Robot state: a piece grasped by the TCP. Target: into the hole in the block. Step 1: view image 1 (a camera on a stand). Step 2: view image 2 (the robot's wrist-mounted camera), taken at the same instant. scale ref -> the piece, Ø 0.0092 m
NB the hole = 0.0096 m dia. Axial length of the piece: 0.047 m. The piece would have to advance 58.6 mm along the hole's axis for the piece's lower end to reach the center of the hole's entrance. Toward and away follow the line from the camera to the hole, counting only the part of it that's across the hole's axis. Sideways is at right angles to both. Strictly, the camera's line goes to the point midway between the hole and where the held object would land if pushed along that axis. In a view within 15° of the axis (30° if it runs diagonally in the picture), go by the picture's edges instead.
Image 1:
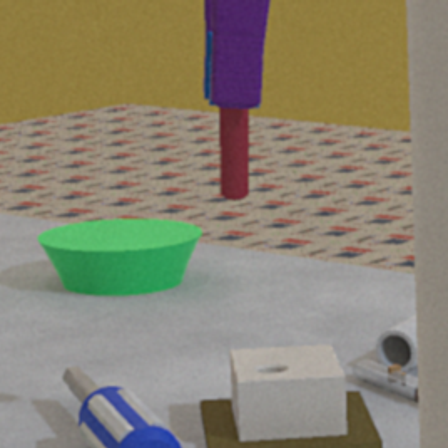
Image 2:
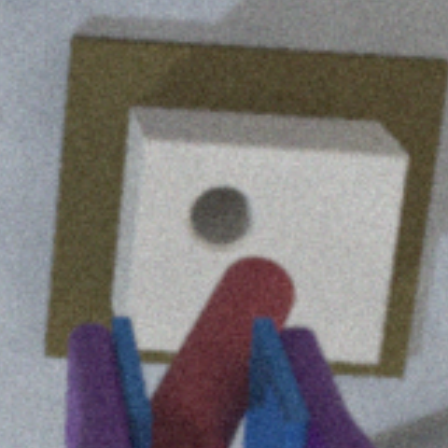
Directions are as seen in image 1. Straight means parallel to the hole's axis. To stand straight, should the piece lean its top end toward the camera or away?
away

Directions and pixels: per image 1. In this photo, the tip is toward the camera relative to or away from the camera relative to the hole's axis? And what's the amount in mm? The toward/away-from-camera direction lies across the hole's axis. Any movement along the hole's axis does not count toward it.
Toward, 6.2 mm

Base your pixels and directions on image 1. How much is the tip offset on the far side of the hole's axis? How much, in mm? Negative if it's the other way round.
-6.2

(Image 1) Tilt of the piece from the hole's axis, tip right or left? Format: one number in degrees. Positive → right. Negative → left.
-2.0
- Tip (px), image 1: [234, 195]
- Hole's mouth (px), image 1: [270, 368]
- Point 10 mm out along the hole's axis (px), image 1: [269, 338]
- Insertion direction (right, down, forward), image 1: [0.00, 0.96, 0.28]
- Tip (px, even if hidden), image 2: [258, 290]
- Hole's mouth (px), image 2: [222, 217]
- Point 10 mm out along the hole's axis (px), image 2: [232, 238]
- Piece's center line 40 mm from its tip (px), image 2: [191, 420]
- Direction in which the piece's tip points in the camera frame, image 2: [0.33, -0.26, 0.91]
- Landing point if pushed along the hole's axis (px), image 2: [192, 155]
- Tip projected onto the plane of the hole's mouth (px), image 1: [242, 374]

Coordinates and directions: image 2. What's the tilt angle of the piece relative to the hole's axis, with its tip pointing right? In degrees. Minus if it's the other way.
16.8

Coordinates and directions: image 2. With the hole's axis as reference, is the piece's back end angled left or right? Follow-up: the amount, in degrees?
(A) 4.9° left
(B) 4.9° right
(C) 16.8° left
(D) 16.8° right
C
